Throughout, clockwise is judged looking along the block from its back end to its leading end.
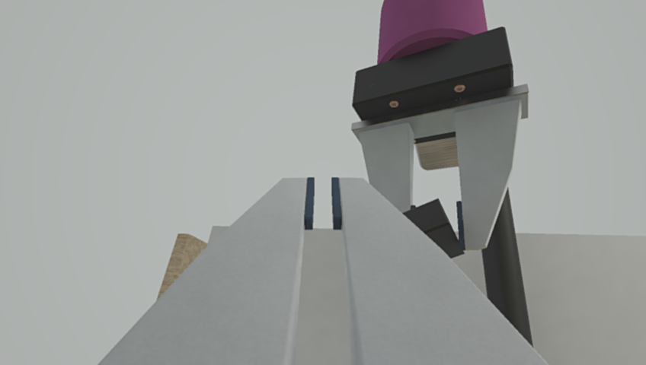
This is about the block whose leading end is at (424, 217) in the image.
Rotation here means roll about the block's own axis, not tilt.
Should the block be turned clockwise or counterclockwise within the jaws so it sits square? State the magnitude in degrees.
Counterclockwise, 20 degrees

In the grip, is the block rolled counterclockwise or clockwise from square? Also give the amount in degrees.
Clockwise, 20 degrees

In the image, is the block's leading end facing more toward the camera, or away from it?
Toward
